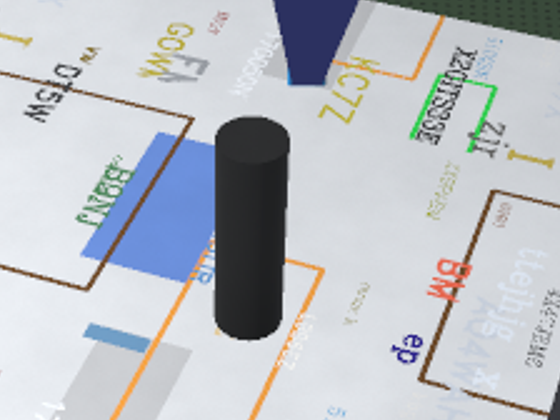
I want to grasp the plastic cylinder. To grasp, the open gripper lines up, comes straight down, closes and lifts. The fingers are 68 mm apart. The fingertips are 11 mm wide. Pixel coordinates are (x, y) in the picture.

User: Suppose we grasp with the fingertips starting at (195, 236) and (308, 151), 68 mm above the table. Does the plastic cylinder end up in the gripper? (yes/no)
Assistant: yes
